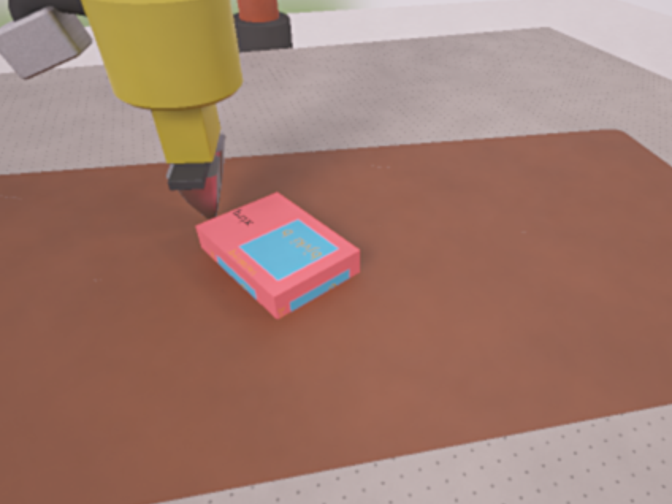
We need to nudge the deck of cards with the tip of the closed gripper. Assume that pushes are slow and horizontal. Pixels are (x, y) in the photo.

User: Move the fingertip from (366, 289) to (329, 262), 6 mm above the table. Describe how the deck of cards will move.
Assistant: It slides, and turns counterclockwise by about 15° (seen from above).
